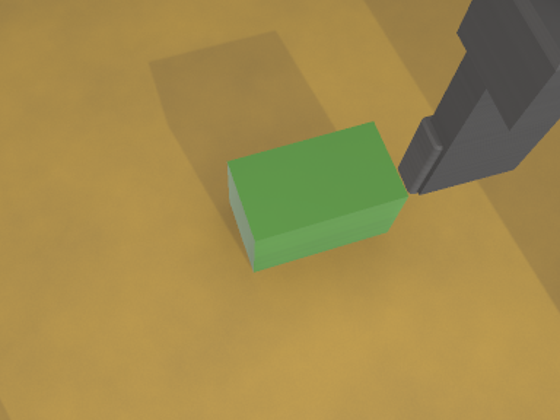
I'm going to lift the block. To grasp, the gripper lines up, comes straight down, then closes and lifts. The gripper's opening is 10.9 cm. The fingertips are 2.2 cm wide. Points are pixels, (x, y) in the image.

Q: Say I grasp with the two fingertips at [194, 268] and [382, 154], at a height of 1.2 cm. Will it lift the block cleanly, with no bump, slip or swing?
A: Yes.
